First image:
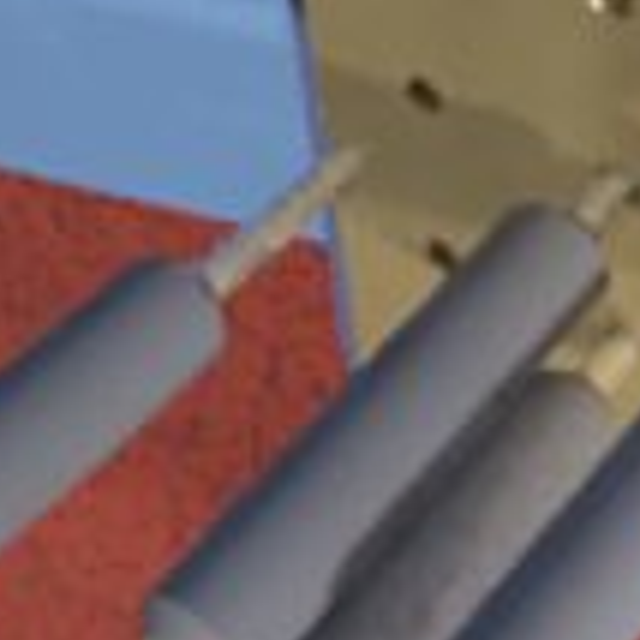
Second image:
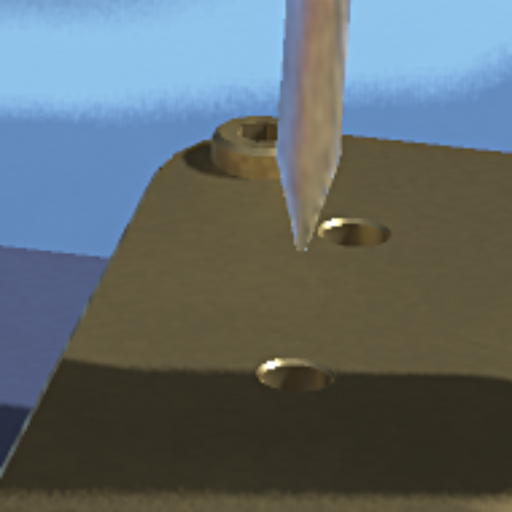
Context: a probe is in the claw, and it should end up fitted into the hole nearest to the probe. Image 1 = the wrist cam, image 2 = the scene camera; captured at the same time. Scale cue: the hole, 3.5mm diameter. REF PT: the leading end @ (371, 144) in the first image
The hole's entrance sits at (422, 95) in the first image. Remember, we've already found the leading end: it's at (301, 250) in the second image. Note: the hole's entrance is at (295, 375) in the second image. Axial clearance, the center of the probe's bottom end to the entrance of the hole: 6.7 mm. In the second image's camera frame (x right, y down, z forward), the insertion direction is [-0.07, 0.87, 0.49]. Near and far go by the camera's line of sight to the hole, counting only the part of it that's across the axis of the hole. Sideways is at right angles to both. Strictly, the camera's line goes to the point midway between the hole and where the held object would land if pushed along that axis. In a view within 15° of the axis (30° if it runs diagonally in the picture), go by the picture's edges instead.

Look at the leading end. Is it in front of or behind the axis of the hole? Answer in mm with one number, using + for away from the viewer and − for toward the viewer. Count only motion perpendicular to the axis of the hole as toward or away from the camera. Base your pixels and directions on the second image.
0.0
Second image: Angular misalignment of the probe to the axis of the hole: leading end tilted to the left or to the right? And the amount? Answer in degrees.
1° left
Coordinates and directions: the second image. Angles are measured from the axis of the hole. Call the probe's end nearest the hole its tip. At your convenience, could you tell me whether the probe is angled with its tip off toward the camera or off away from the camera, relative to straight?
Toward
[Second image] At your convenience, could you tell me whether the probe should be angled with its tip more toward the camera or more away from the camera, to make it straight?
Away
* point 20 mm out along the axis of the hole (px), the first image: (265, 247)
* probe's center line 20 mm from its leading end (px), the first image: (206, 283)
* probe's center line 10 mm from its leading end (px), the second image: (315, 51)
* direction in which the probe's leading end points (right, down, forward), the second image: [-0.08, 0.92, 0.39]
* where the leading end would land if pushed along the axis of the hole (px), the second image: (295, 374)
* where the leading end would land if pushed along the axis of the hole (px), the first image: (422, 94)
